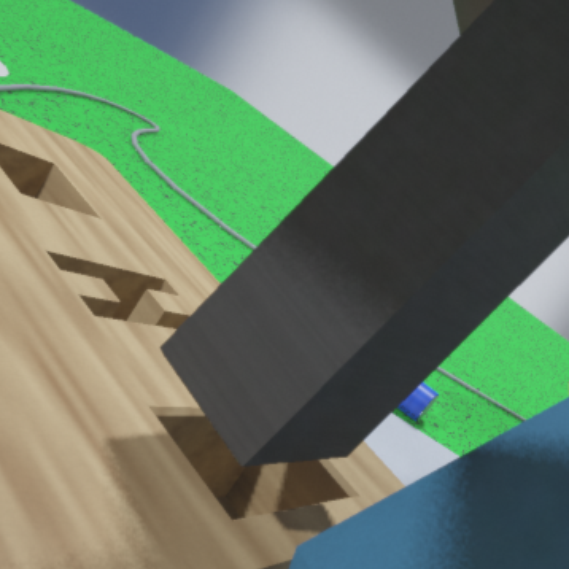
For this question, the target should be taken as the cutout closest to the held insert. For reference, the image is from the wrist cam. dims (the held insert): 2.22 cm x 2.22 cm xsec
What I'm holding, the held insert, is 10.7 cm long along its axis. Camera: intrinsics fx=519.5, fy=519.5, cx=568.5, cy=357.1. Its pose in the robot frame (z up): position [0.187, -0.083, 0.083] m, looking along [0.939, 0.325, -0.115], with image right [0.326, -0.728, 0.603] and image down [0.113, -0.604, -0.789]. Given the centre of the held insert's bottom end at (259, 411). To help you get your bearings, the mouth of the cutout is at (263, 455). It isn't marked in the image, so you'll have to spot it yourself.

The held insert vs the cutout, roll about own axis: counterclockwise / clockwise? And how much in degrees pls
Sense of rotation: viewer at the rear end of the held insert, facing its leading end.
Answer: 5.0° counterclockwise

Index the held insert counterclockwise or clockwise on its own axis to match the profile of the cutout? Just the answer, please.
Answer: Clockwise

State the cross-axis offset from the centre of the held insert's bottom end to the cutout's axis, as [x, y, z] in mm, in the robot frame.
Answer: [6.6, 0.1, 0.0]

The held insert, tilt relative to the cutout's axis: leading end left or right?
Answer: Left

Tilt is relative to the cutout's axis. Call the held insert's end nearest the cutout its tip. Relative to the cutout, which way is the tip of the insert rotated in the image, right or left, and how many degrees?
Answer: Left, 9.0 degrees

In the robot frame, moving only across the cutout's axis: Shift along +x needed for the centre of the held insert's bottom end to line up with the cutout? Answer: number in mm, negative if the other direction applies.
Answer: +7

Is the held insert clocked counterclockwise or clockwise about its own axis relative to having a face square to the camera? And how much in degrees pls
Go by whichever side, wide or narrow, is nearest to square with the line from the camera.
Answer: 32.8° clockwise

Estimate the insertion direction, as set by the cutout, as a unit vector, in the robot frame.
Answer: [0.00, 0.00, -1.00]

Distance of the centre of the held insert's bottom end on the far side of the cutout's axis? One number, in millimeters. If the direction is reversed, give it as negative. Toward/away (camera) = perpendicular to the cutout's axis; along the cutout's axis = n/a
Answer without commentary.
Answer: -5
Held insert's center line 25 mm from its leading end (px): (370, 298)
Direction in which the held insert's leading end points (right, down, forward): [-0.71, 0.70, 0.05]

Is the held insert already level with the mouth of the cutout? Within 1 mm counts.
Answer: No
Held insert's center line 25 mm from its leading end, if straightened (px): (348, 282)
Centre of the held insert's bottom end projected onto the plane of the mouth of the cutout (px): (227, 458)
